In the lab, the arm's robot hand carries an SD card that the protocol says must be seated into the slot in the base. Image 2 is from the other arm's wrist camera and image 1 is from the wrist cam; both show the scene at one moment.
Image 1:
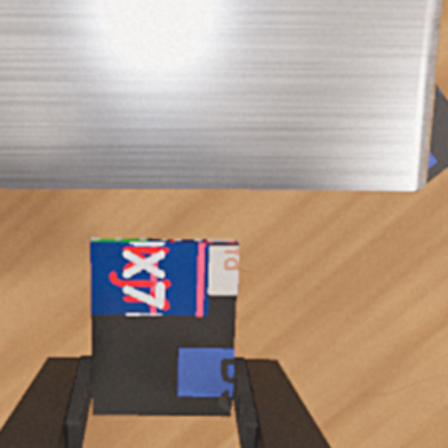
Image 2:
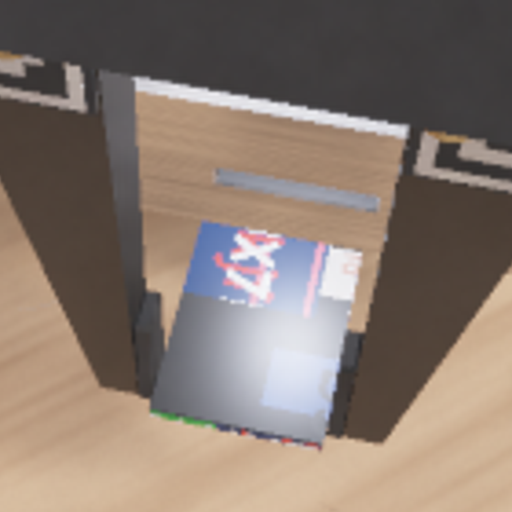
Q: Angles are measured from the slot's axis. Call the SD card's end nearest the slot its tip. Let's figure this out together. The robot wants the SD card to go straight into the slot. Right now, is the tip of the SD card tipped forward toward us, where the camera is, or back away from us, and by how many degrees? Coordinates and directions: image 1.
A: Forward toward us, 1.7 degrees.
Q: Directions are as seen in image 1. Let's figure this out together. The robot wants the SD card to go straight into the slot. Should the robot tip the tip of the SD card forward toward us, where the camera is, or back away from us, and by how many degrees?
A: Back away from us, 1.7 degrees.
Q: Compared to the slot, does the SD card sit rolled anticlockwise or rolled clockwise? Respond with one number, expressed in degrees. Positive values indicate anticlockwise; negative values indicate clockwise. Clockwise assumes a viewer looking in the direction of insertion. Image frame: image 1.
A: 0.0
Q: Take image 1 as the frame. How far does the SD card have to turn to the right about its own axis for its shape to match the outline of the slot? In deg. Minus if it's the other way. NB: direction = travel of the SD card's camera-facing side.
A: 0.0
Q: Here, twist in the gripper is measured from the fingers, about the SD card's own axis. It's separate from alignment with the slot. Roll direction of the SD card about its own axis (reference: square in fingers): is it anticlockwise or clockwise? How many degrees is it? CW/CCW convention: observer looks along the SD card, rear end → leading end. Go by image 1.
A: 0.0 deg
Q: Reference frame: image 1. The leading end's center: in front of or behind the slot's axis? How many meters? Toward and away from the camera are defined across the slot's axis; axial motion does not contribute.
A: 0.0034 m in front
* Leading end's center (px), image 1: (164, 240)
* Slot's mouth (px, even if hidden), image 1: (166, 163)
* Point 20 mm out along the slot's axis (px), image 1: (166, 278)
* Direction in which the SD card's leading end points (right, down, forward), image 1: [0.02, -0.96, -0.27]
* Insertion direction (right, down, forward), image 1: [0.01, -0.97, -0.24]
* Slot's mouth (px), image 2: (295, 190)
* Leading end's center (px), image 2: (281, 239)
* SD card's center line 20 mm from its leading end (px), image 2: (253, 354)
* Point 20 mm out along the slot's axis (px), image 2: (271, 295)
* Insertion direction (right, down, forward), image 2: [0.19, -0.82, 0.55]
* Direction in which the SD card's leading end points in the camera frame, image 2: [0.21, -0.83, 0.52]
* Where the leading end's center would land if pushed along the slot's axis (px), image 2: (296, 176)
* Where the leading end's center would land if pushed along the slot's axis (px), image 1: (164, 167)
